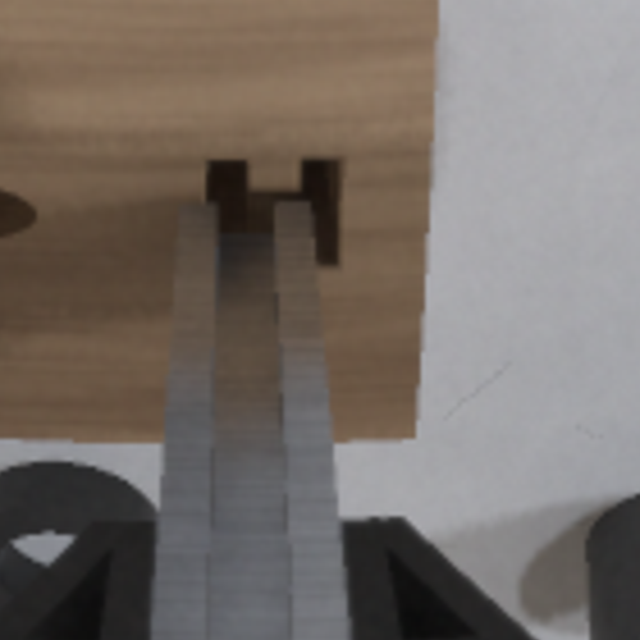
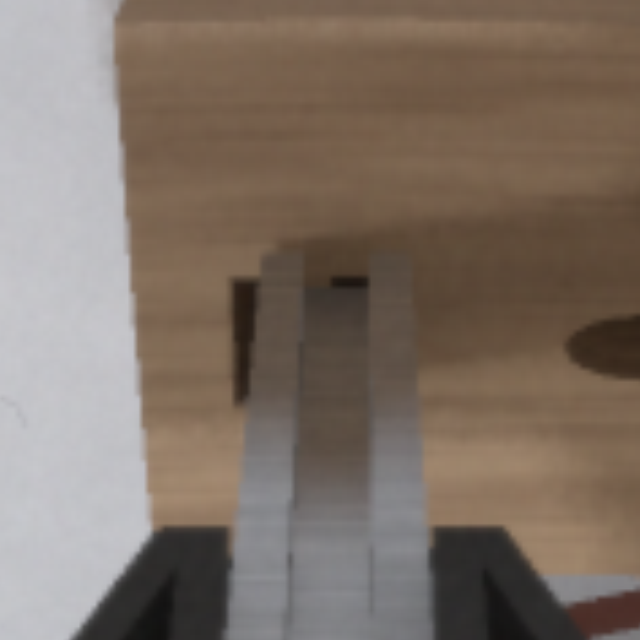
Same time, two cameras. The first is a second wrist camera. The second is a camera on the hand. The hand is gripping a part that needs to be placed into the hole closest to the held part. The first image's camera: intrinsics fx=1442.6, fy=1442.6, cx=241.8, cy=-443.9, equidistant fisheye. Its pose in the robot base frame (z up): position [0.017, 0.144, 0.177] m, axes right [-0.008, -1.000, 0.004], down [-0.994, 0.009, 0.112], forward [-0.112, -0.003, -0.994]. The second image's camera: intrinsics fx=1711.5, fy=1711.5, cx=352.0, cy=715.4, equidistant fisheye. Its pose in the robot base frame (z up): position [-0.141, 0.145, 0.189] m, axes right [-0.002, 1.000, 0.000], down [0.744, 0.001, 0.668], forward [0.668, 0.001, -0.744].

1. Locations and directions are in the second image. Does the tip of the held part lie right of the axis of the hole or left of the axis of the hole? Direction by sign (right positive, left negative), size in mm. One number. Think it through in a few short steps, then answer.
Tip at [336, 315], hole at [307, 344]
Gap along the axis ≈ 1.4 mm
Pushed straight in, it lands at [336, 308]
Its miss has a component of 28.4 px right
Scale that way ≈ 11.02 px/mm
Offset = 28.4 / 11.02 = 2.6 mm
=> 2.6
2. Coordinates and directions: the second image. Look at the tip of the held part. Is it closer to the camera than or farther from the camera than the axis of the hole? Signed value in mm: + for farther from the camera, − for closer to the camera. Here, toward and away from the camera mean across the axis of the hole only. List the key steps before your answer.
The second image: tip at [336, 315], hole at [307, 344]
The first image: tip at [245, 255], hole at [272, 216]
Let g be the gap along the axis, d the offset away from the second image's camera, and s the offset to the right in the second image
s ≈ 2.6 mm
In the second image it looks -2.8 mm out along the axis: 0.49 g + 0.87 d - 0.01 s = -2.8
In the first image it looks 3.9 mm out along the axis: 0.54 g - 0.84 d - 0.06 s = 3.9
Solving: g = 1.4 mm, d = -4.0 mm
=> -4.0
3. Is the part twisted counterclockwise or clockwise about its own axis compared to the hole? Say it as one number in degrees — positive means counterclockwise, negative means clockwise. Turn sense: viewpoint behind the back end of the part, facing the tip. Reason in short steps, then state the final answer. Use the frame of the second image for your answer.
Across its tip, its midline runs from [264, 315] to [408, 315]
Matched to the hole, that would run from [264, 315] to [408, 315]
So it's rolled about 0°
=> 0
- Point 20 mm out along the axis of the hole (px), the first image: [277, 334]
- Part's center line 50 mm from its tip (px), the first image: [250, 620]
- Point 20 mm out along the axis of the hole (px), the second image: [301, 464]
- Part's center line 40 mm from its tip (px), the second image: [332, 586]
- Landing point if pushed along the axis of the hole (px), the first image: [245, 247]
